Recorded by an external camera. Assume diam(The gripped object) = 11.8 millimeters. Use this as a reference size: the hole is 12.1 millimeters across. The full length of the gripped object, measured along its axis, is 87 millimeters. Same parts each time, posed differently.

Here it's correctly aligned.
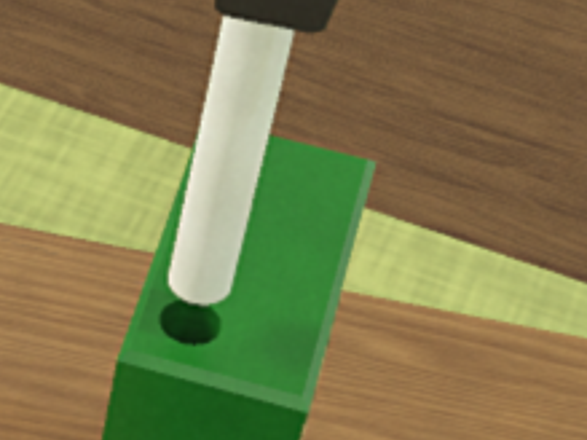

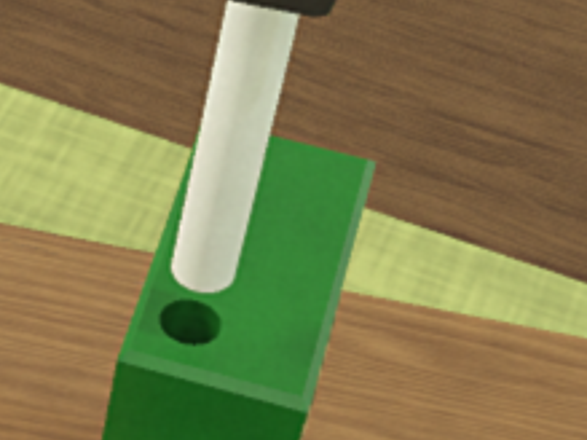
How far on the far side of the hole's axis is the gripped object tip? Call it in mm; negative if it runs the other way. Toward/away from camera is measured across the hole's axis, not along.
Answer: 0.0

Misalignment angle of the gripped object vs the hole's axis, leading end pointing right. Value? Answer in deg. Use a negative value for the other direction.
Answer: 0.0

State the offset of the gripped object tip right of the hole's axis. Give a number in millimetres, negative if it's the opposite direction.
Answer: 0.1

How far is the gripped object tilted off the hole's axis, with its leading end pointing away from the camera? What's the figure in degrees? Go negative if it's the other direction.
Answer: 0.0
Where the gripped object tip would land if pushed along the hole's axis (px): (191, 322)
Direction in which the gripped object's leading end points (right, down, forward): [-0.03, 0.63, 0.77]
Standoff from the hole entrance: 14.6 mm

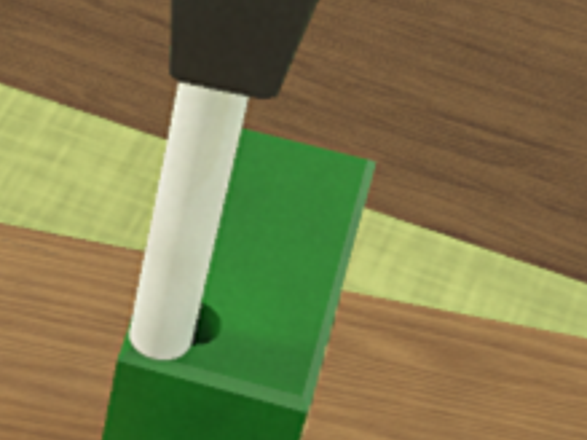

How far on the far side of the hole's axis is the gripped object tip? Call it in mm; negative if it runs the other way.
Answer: -5.6

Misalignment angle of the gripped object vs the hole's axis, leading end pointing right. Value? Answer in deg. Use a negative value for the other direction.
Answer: -0.1

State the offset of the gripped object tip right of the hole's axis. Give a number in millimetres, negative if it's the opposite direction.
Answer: -5.0

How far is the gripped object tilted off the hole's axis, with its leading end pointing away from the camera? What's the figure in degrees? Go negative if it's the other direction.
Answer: -0.7
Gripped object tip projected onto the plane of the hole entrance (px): (160, 337)
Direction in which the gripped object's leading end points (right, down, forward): [-0.03, 0.64, 0.77]
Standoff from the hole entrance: 0.2 mm

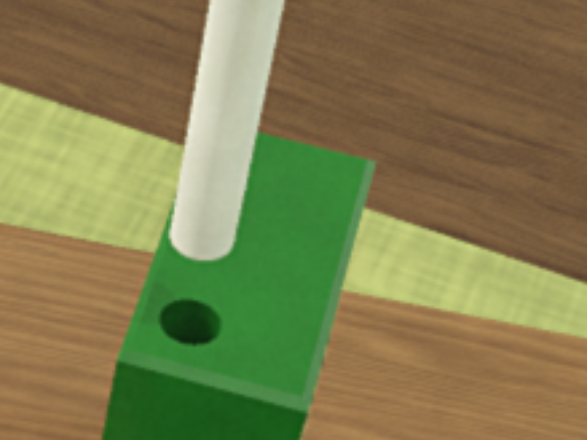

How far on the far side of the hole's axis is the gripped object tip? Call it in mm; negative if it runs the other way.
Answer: 2.0

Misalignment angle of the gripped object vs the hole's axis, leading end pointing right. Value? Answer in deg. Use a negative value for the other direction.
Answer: 1.3

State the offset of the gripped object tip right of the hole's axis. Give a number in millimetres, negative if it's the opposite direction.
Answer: -1.4

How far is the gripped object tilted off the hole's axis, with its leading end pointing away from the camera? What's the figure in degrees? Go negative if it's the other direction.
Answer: 1.3
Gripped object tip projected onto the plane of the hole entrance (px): (184, 313)
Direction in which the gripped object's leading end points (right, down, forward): [0.00, 0.62, 0.78]
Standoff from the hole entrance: 20.7 mm

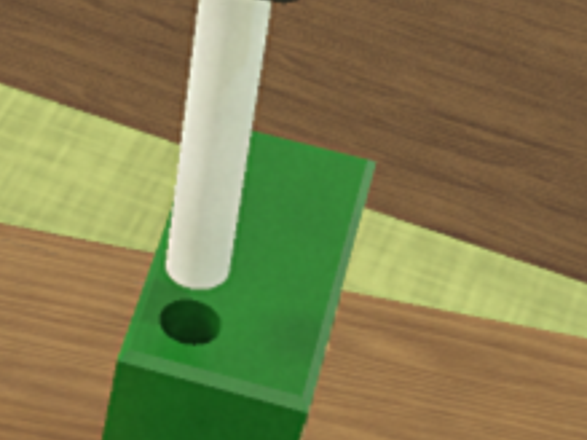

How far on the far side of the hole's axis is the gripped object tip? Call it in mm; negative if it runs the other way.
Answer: 2.5

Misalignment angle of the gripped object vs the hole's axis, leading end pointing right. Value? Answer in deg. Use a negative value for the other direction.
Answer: 3.4

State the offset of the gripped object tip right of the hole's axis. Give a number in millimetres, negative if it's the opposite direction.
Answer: -1.0

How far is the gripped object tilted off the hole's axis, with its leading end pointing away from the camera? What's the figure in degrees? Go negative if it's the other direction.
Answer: -1.9
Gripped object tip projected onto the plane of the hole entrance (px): (187, 311)
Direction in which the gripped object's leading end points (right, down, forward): [0.02, 0.67, 0.74]
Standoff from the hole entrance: 12.4 mm

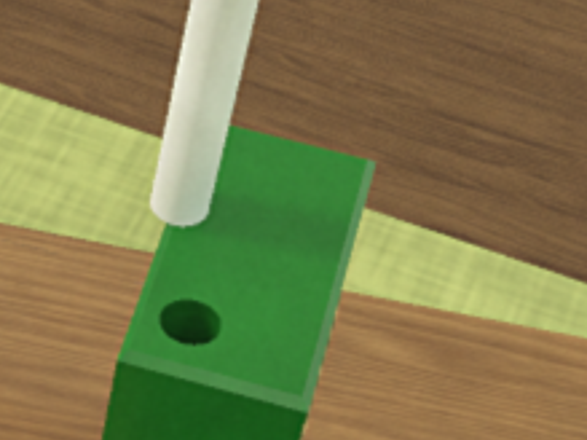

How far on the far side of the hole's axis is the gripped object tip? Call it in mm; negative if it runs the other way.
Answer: 31.1

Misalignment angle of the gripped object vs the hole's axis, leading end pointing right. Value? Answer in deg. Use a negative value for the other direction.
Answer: -0.5

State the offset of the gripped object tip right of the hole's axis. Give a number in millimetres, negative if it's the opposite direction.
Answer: -7.0

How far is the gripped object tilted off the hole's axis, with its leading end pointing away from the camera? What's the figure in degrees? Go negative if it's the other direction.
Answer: 1.9
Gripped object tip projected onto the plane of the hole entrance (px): (179, 206)
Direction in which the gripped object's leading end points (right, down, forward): [-0.03, 0.61, 0.80]
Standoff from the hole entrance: 0.4 mm

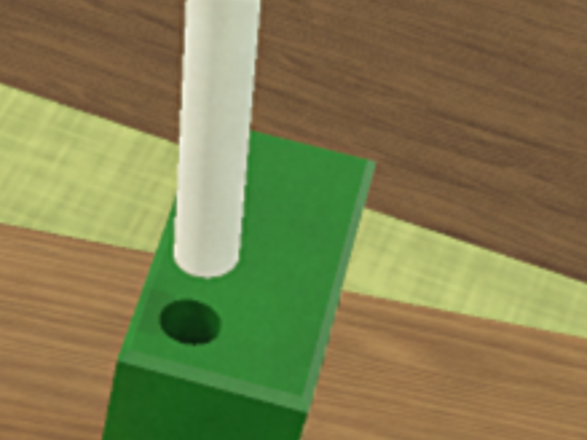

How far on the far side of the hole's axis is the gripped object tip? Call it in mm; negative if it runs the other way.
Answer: 0.0

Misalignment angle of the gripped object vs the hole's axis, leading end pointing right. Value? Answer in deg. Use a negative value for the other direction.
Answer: 6.2

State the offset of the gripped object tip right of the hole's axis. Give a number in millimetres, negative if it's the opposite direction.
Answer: 0.1

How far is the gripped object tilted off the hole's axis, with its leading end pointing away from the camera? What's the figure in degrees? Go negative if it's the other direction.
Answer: 2.3
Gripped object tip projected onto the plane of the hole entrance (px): (190, 322)
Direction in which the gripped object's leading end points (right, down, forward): [0.09, 0.62, 0.78]
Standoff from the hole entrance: 18.7 mm

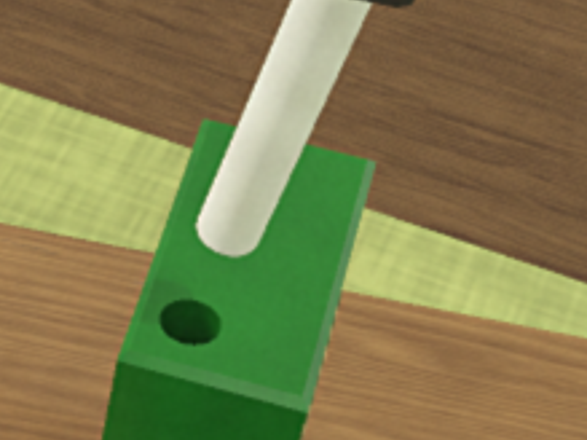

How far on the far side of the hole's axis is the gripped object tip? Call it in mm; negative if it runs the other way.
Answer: 3.0

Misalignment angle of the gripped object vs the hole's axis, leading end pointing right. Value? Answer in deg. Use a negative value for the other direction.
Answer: -7.3

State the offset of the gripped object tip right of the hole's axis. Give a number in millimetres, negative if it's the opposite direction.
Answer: 3.0

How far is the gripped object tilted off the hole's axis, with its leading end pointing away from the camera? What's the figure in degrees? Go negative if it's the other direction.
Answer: 4.3
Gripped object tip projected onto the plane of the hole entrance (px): (208, 314)
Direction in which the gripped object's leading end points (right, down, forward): [-0.13, 0.54, 0.83]
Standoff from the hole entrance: 22.8 mm
